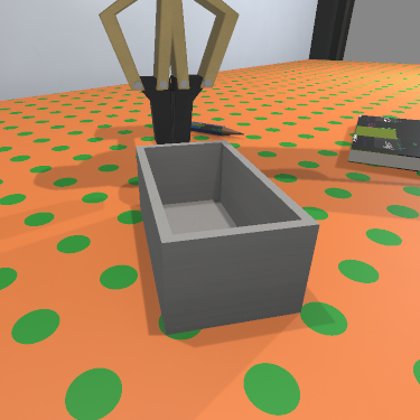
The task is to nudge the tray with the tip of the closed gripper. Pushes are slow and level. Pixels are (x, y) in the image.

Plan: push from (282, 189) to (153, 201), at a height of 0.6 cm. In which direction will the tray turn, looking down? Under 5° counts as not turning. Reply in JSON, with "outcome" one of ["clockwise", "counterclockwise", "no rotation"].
{"outcome": "counterclockwise"}
